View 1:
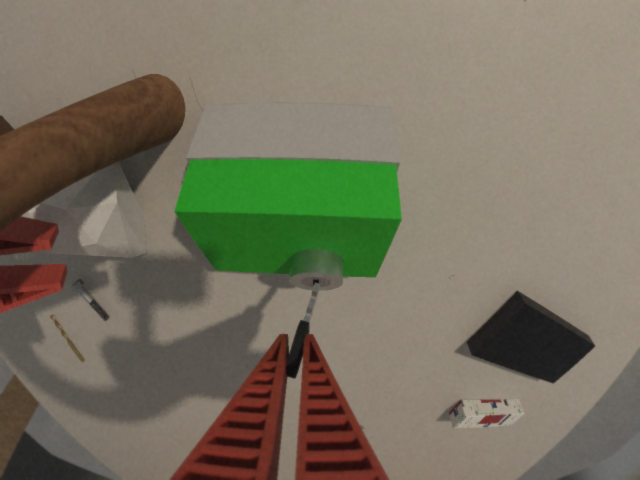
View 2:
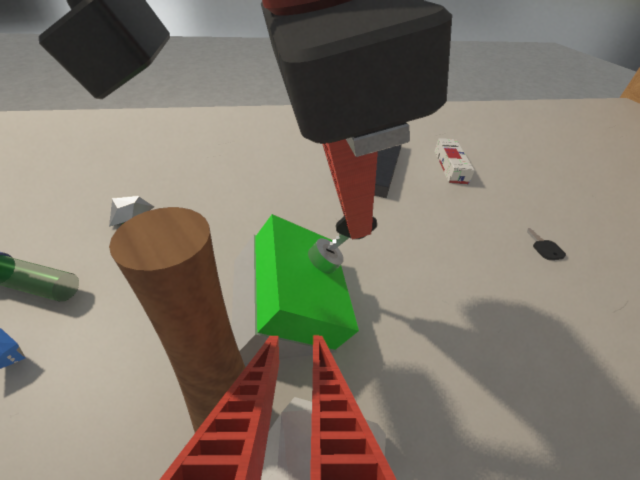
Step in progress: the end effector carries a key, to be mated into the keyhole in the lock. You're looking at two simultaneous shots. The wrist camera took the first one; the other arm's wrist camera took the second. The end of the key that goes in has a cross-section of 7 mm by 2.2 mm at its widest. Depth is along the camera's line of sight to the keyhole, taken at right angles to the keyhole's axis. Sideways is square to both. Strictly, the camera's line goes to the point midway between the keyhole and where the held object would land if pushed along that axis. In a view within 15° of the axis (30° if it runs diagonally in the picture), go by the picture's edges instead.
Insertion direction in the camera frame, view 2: [-0.58, 0.65, 0.49]
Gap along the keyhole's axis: 1.5 mm
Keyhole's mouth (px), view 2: (330, 251)

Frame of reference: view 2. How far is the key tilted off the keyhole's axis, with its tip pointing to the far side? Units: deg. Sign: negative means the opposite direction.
12
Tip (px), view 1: (317, 284)
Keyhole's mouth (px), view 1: (315, 282)
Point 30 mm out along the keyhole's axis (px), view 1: (312, 351)
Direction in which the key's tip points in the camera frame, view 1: [0.26, -0.84, 0.48]
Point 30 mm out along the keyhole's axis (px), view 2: (358, 221)
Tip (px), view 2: (329, 248)
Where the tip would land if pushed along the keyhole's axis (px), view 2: (327, 249)

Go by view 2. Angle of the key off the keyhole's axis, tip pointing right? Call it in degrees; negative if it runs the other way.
-6

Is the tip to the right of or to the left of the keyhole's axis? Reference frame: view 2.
Left
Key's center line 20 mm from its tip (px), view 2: (347, 233)
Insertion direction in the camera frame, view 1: [0.04, -0.89, 0.45]
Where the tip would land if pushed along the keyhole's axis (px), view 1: (317, 280)
